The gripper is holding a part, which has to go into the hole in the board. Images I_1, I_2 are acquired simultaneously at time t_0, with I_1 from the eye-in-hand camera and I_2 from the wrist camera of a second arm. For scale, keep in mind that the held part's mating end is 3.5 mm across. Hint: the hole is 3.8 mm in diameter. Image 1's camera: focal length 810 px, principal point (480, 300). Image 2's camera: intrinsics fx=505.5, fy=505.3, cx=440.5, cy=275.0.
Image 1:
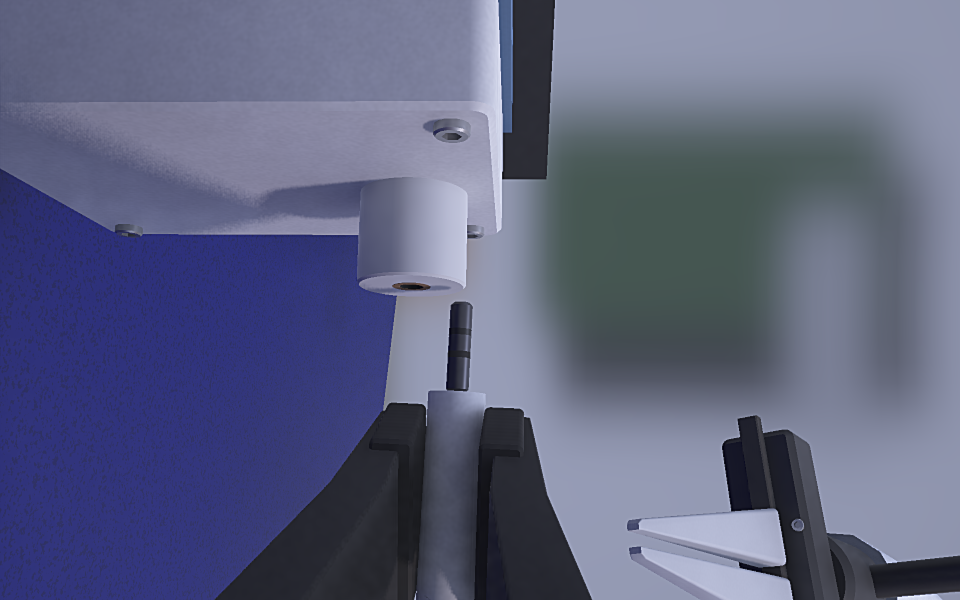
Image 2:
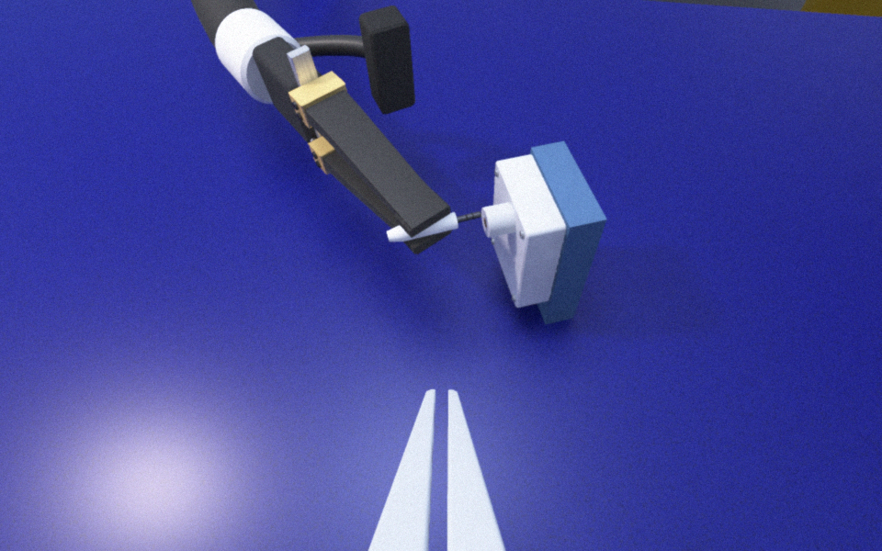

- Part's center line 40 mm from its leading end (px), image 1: (447, 569)
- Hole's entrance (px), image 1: (411, 286)
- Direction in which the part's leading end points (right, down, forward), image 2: [0.97, -0.24, 0.06]
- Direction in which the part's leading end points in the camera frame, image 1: [0.05, -0.98, 0.18]
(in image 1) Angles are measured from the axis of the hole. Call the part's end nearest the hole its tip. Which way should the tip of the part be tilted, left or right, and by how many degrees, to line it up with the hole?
Left, 1.8 degrees
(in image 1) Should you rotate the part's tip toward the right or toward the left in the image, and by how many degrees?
Toward the left, 1.8°
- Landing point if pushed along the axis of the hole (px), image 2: (485, 213)
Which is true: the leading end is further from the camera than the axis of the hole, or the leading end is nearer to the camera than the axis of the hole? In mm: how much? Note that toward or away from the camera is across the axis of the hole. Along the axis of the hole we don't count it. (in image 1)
Nearer, 0.9 mm
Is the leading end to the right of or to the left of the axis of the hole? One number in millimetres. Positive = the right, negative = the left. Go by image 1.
7.9
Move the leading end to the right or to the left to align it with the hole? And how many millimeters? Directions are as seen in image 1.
Left, 7.9 mm
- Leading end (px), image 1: (461, 302)
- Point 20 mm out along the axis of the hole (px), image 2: (450, 230)
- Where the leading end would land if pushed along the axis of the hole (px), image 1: (462, 286)
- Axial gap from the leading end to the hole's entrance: 2.6 mm
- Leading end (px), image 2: (481, 214)
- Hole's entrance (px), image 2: (485, 222)
